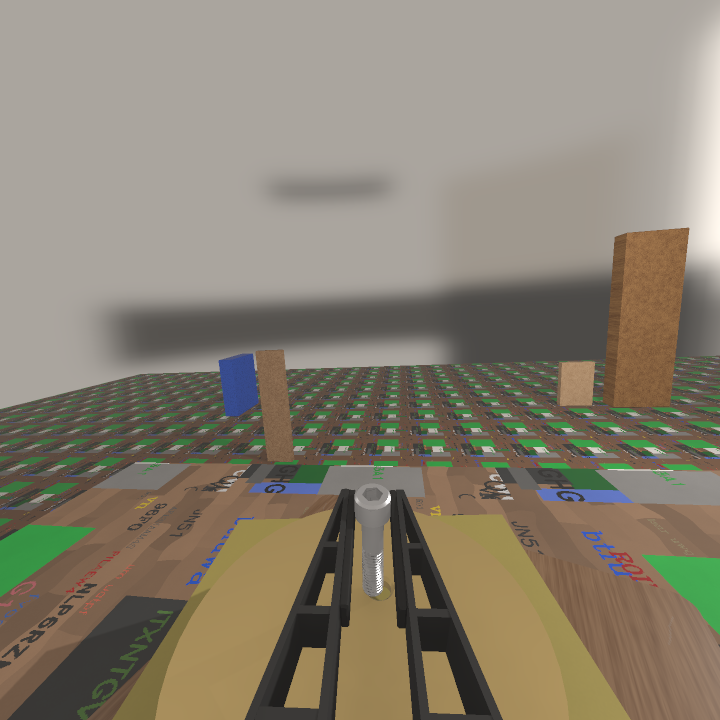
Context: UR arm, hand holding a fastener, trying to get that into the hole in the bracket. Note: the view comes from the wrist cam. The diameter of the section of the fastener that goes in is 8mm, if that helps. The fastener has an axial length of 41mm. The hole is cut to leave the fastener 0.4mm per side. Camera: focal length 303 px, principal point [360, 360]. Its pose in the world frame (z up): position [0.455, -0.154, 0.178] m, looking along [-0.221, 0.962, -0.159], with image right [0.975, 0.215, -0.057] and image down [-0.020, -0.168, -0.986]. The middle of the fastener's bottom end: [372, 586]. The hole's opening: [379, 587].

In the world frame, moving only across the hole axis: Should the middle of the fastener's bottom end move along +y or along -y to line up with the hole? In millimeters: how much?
+y, 2.0 mm
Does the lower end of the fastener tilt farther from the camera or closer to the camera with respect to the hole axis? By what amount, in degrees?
Farther, 7°
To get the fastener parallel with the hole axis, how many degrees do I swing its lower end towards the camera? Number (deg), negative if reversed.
7
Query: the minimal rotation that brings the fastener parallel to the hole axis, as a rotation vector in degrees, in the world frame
[-6, -4, 0]
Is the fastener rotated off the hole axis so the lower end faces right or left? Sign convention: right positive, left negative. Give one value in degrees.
-2
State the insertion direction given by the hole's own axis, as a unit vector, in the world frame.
[0.00, 0.00, -1.00]
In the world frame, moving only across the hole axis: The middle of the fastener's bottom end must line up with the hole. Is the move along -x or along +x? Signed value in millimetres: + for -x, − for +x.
-2.2
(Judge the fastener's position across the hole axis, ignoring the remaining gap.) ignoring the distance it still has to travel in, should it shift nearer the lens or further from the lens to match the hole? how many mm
further from the lens, 1.5 mm
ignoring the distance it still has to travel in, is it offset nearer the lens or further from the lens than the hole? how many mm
nearer the lens, 1.5 mm
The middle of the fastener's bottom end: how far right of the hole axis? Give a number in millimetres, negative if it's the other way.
-2.5
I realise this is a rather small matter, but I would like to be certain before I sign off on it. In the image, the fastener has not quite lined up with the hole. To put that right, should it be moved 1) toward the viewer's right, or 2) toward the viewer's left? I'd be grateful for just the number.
1
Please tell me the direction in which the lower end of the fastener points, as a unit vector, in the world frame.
[-0.07, 0.10, -0.99]
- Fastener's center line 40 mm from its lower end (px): [372, 497]
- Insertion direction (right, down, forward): [0.06, 0.99, 0.16]
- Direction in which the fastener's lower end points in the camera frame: [0.02, 0.96, 0.27]
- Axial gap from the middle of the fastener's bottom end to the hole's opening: 2.0 mm
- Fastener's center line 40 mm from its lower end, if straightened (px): [367, 489]
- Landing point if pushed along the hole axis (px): [373, 591]
